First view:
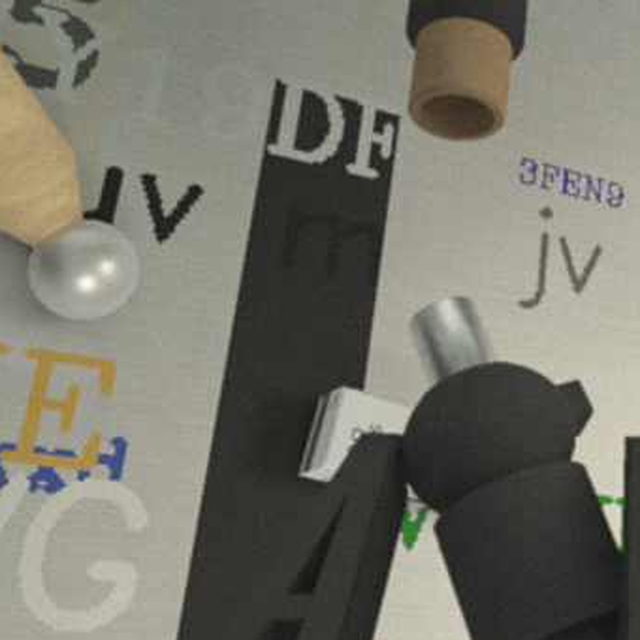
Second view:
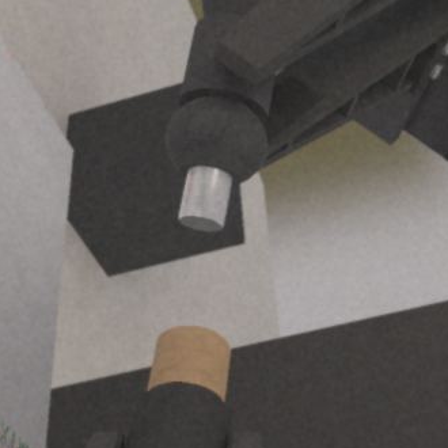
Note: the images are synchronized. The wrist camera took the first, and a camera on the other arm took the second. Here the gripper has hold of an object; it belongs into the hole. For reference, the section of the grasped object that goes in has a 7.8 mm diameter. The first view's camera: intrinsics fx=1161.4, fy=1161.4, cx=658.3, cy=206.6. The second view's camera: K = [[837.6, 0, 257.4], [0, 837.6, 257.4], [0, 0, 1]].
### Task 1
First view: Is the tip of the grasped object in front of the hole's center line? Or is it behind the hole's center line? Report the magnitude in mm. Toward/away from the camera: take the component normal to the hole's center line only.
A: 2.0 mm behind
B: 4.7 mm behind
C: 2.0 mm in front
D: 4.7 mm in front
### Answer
A

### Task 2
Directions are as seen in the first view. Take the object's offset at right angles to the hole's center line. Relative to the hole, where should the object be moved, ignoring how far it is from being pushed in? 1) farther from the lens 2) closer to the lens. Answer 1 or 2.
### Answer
2

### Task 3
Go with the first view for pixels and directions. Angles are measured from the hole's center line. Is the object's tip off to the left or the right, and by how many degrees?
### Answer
The left, 23°

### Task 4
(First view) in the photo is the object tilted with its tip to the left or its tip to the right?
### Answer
left
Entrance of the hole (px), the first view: (456, 116)
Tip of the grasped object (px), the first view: (442, 315)
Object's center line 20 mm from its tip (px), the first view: (505, 484)
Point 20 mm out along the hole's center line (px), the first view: (440, 269)
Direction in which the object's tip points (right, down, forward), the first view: [-0.40, -0.81, 0.44]
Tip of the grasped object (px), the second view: (200, 223)
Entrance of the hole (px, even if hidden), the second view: (193, 345)
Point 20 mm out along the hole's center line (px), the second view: (209, 247)
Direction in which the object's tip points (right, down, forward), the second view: [-0.17, 0.95, -0.28]
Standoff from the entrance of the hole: 24.4 mm
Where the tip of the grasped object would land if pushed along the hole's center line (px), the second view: (180, 341)
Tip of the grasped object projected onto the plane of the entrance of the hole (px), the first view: (461, 126)

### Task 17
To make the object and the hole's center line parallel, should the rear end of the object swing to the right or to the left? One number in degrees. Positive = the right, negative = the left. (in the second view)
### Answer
-2

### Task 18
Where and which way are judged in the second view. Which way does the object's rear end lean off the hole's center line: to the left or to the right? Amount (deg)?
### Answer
2° right

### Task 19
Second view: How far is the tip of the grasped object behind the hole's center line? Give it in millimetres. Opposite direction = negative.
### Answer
-0.6
